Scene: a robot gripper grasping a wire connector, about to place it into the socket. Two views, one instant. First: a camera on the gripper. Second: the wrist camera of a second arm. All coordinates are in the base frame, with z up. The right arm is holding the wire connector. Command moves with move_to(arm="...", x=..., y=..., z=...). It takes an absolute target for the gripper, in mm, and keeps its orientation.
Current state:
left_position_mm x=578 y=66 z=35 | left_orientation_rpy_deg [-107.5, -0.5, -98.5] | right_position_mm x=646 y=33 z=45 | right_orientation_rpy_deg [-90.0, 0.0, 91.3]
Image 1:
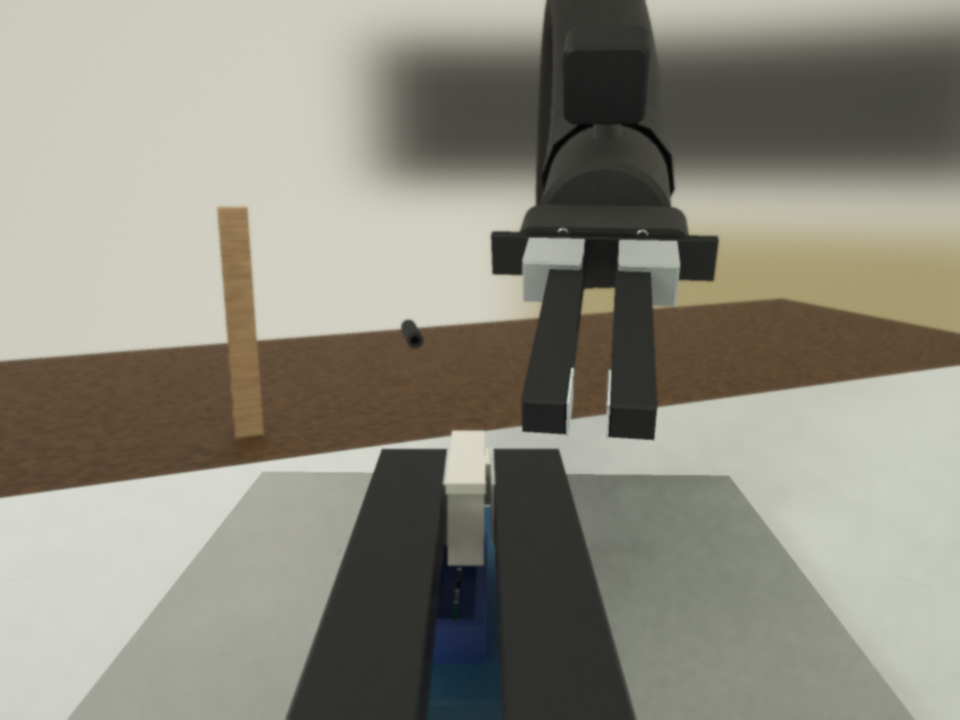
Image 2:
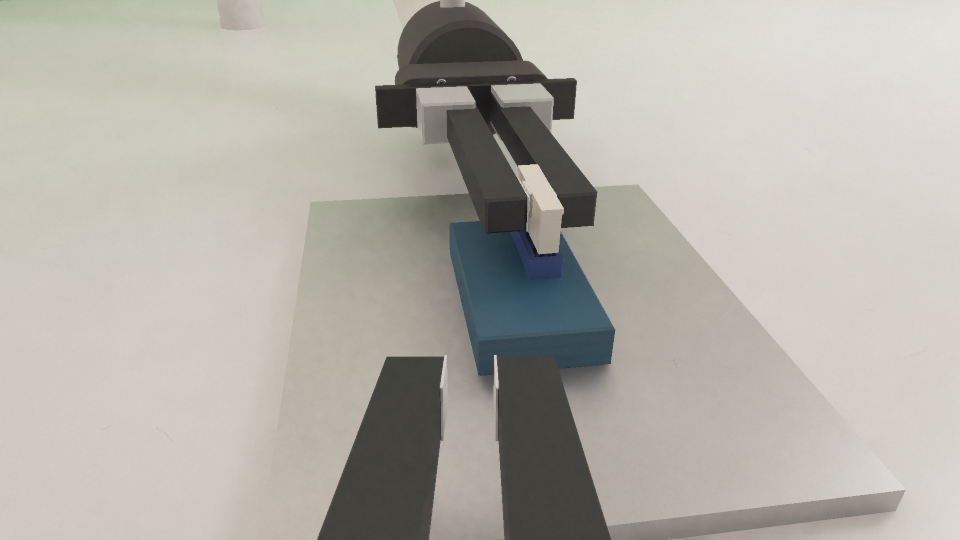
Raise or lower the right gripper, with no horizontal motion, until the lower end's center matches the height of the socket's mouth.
move_to(arm="right", x=646, y=33, z=39)
